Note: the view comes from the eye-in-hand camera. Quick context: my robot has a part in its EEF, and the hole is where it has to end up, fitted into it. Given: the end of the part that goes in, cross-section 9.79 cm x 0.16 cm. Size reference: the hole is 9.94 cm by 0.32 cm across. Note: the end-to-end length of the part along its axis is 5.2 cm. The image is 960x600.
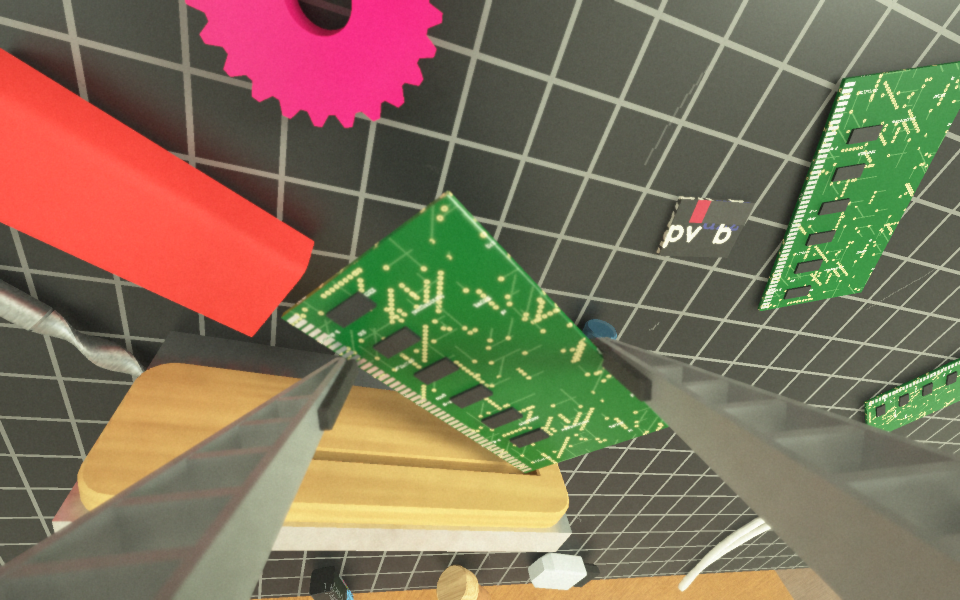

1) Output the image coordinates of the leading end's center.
[427, 409]

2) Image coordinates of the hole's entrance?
[403, 459]

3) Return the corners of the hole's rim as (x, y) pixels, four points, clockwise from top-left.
[239, 442], [533, 466], [535, 473], [236, 451]

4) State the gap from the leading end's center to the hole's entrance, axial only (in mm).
26.9

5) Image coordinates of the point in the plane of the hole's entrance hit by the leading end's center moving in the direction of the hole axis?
[403, 464]

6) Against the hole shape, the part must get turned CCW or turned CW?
CCW

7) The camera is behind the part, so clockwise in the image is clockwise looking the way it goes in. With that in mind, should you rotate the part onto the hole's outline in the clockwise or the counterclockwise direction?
Rotate it in the counterclockwise direction.

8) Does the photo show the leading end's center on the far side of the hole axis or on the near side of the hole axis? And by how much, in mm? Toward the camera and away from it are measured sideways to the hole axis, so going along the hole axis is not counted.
1.6 mm to the near side

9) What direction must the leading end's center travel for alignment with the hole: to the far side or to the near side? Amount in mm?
1.6 mm to the far side

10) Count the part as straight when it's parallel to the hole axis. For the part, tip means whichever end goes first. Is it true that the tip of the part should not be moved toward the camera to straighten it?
No

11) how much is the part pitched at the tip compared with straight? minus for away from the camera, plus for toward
-2°

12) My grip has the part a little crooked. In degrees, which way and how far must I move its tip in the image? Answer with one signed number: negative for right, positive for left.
-32°

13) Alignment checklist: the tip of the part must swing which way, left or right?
right
